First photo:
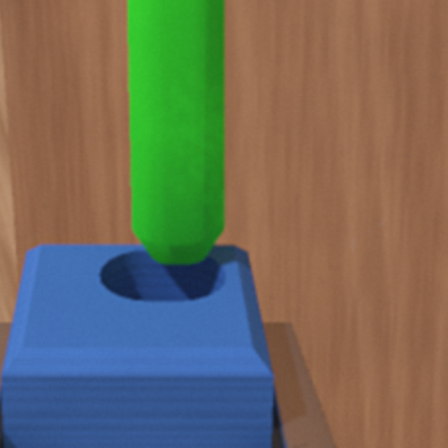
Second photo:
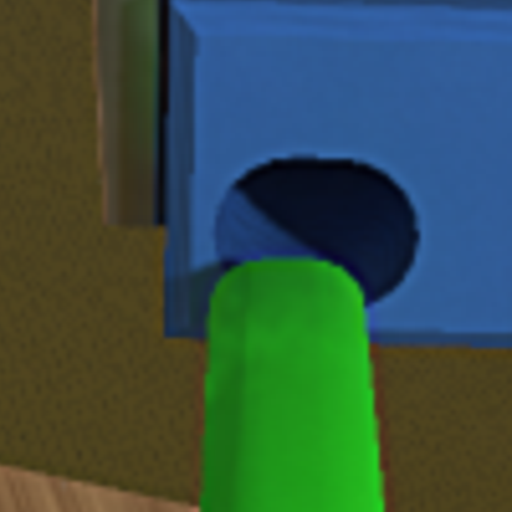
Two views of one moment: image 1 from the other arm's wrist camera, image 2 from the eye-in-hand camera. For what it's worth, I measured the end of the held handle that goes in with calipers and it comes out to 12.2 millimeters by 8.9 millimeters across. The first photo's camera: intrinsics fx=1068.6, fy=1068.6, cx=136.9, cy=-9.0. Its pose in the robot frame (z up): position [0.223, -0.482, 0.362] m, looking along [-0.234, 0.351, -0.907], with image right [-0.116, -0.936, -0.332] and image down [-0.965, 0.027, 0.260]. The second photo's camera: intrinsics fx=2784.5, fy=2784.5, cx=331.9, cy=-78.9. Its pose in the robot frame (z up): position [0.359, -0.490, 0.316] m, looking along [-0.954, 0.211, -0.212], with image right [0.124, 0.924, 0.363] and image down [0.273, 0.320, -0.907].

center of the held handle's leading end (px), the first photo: [178, 254]
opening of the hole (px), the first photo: [162, 274]
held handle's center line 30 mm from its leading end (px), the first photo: [176, 37]
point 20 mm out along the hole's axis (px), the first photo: [163, 128]
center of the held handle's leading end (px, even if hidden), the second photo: [286, 292]
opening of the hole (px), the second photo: [316, 235]
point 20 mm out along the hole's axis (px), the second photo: [317, 335]
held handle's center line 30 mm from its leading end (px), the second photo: [290, 462]
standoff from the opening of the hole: 0.0002 m
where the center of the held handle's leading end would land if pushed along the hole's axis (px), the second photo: [286, 291]
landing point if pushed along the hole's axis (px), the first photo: [178, 256]
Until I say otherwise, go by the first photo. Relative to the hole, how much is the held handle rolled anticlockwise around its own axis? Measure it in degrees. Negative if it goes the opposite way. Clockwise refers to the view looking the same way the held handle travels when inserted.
2
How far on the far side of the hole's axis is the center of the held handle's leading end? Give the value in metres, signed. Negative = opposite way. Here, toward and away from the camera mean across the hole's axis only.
0.0049
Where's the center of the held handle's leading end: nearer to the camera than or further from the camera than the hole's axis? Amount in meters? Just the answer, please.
further, 0.0049 m
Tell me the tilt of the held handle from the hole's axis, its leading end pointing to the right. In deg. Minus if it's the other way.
1
